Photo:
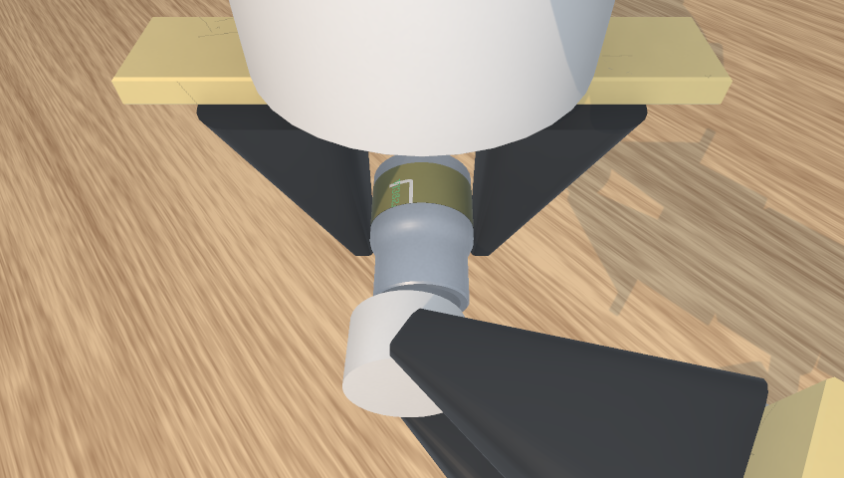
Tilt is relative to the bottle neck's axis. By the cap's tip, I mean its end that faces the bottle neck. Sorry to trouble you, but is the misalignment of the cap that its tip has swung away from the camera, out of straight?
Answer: Yes
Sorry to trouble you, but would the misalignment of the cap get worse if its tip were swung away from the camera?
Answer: Yes
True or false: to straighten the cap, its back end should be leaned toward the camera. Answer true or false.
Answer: false
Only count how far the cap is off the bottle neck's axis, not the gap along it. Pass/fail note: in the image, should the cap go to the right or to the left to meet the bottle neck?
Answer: To the right
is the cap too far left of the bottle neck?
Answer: yes
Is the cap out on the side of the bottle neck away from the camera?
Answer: Yes
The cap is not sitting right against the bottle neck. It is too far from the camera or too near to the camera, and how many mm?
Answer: Too far from the camera, by 1.0 mm.
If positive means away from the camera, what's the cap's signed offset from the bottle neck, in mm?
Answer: +1.0 mm
